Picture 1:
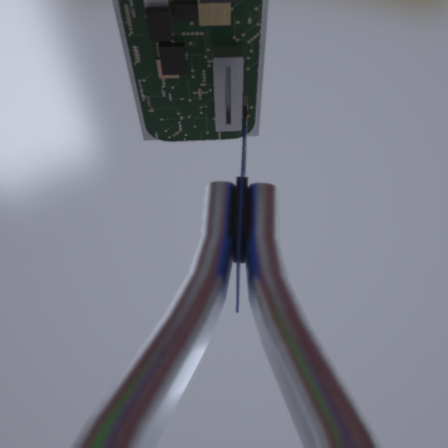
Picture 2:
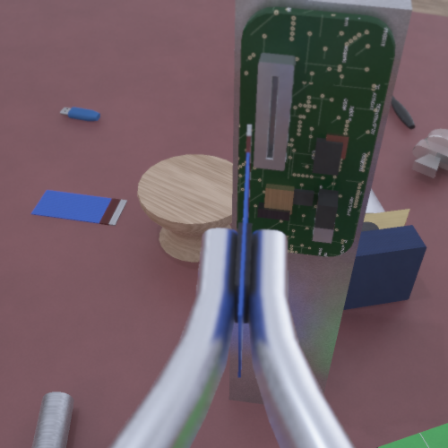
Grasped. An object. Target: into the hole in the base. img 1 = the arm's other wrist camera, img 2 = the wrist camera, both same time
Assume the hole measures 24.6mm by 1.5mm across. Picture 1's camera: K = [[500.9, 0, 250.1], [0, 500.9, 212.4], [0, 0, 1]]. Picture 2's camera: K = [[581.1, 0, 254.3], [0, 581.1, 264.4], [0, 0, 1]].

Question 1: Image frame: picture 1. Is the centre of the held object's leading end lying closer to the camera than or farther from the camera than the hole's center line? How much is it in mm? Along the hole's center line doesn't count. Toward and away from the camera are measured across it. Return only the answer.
closer, 3 mm
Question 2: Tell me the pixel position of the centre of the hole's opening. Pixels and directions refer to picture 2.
(272, 120)
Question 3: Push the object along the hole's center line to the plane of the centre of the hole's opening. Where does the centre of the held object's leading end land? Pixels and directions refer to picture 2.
(256, 128)
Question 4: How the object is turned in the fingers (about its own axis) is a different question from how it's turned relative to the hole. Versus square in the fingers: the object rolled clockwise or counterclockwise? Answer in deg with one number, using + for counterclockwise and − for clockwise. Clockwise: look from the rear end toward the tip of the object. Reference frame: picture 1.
0
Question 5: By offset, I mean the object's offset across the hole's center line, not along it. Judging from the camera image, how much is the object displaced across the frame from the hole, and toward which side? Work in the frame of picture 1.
4 mm toward the right
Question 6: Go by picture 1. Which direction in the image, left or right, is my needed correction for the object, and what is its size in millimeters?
Left, 4 mm
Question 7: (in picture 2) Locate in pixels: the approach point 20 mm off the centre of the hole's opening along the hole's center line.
(263, 163)
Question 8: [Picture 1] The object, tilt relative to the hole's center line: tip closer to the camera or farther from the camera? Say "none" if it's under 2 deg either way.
farther
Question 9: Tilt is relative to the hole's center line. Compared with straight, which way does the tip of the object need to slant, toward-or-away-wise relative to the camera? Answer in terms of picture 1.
Toward the camera
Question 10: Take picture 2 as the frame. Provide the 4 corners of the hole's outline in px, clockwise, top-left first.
(272, 77), (278, 77), (272, 158), (266, 158)
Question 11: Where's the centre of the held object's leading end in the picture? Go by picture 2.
(248, 163)
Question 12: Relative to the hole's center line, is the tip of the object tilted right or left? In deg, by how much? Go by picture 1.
right, 6 deg
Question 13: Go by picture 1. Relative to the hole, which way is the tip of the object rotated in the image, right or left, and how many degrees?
Right, 6 degrees
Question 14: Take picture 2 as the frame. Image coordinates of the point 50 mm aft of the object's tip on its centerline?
(240, 333)
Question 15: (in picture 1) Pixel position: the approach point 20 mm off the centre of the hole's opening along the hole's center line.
(232, 146)
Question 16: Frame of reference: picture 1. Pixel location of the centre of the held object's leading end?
(245, 129)
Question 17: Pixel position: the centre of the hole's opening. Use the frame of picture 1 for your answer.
(228, 97)
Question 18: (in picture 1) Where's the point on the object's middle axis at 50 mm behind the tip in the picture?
(238, 275)
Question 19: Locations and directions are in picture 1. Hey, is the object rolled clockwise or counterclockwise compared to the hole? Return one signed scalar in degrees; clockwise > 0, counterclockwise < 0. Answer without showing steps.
0
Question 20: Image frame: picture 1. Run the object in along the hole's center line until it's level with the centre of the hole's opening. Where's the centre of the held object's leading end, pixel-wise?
(241, 89)
